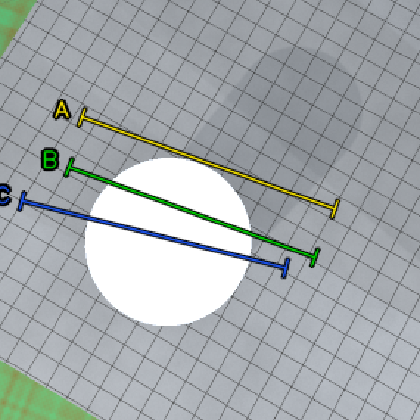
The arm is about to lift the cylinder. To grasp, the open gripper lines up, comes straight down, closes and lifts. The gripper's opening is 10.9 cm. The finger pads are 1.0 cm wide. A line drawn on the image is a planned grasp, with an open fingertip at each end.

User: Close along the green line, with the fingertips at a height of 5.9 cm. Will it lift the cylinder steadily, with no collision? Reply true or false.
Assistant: true
